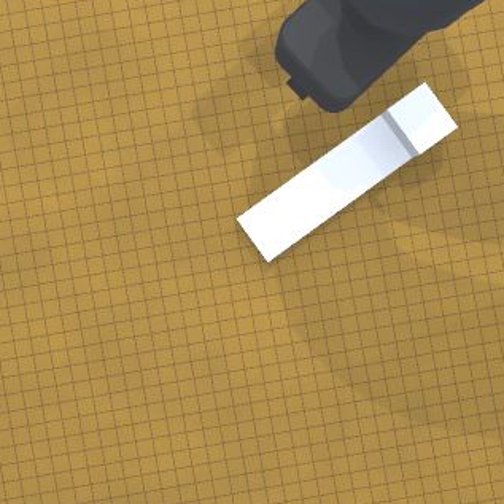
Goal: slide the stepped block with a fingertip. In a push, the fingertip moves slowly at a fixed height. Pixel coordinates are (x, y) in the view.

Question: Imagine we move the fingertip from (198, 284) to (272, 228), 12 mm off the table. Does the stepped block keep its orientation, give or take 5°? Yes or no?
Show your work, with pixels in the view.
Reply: In the view, it goes mostly right.
The center of mass is at (361, 161).
The push's line passes through the center of mass.
Pushing right, through the center of mass, slides it with almost no turn.
Answer: Yes
